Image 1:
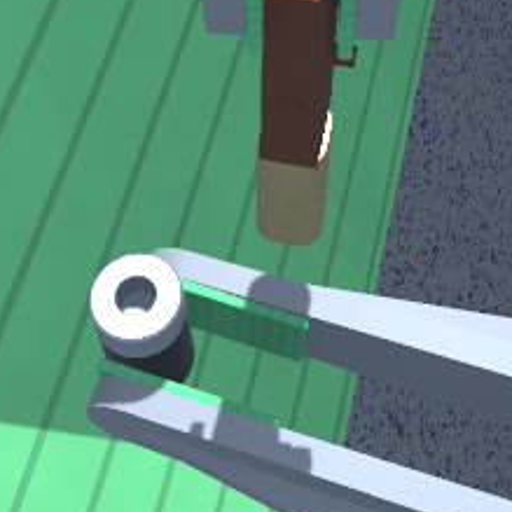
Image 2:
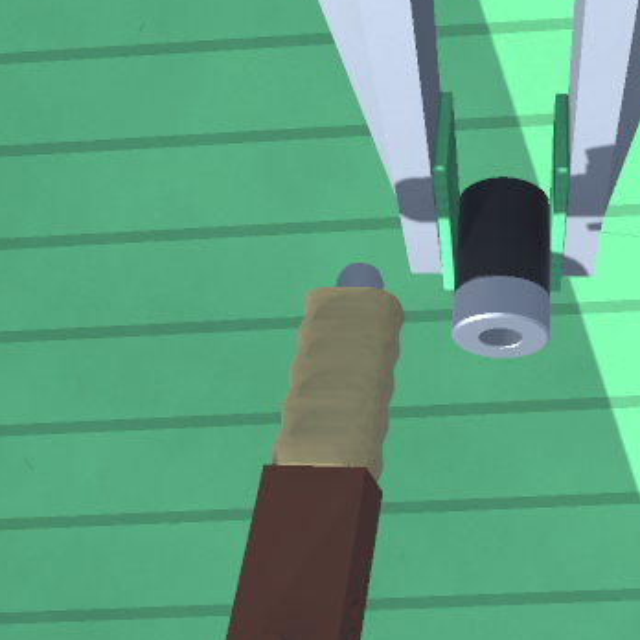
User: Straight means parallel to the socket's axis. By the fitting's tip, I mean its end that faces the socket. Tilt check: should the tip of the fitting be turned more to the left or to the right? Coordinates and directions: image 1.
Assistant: right
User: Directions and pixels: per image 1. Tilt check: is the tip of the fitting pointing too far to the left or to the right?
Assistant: left
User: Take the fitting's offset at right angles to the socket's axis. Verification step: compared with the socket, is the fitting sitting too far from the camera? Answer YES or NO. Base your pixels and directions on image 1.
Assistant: YES
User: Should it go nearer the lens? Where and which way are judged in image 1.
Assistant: Yes
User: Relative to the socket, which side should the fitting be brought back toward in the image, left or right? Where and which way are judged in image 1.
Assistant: Left
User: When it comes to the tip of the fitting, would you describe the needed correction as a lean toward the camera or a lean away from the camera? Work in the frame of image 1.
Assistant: Away
